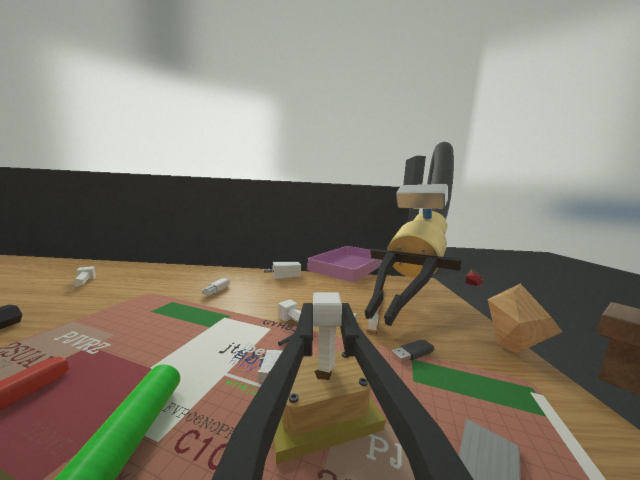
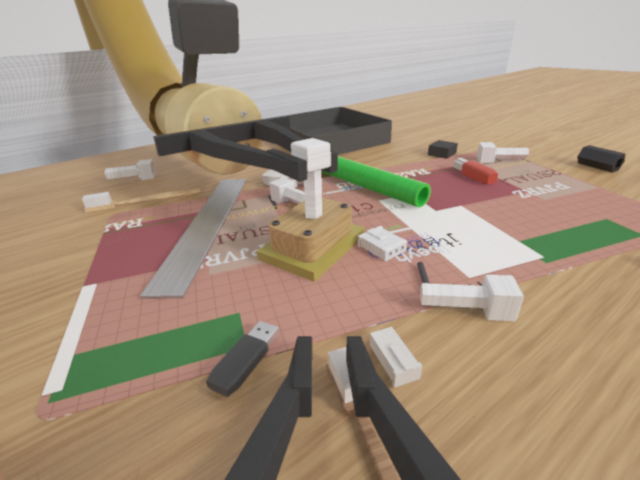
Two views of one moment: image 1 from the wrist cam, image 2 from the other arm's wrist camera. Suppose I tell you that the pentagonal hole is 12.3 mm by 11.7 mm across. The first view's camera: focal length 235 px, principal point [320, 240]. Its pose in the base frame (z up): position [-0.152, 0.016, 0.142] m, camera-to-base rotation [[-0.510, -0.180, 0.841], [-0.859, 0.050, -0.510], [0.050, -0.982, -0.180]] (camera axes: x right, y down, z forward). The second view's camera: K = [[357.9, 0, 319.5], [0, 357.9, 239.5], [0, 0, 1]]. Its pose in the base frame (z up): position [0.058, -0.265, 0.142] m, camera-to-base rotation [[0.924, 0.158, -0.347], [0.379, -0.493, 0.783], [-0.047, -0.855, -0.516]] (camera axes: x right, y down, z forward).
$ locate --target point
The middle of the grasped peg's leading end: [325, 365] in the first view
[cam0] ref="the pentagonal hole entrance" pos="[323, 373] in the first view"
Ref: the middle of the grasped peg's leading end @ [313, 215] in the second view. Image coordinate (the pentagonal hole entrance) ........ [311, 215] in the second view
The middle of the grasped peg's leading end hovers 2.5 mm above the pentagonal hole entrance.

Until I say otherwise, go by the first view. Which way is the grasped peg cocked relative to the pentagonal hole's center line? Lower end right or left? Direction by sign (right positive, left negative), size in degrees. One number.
+2

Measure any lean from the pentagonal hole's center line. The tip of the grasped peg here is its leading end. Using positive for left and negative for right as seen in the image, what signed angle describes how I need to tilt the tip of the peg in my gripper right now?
2°

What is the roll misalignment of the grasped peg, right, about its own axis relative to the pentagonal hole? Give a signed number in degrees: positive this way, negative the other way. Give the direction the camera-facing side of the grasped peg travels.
-18

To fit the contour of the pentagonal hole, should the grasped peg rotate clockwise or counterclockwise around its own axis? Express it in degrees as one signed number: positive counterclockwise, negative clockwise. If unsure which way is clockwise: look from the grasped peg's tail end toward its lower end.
+18

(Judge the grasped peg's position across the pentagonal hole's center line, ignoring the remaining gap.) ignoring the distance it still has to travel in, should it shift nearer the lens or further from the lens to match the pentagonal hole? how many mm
nearer the lens, 4 mm

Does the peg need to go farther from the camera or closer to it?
Closer to the camera, by 4 mm.
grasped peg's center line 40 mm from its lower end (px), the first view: [326, 311]
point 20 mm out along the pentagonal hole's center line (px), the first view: [324, 346]
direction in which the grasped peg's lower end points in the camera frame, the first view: [-0.01, 0.98, 0.19]
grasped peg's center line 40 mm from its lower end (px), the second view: [310, 158]
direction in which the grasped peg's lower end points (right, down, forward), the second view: [0.02, 0.87, 0.49]
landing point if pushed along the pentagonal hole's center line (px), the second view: [313, 218]
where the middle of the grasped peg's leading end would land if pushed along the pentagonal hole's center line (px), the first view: [325, 369]

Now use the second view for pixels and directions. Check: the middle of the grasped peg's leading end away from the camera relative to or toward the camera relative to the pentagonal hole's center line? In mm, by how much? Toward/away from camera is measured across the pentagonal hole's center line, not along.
toward, 4 mm
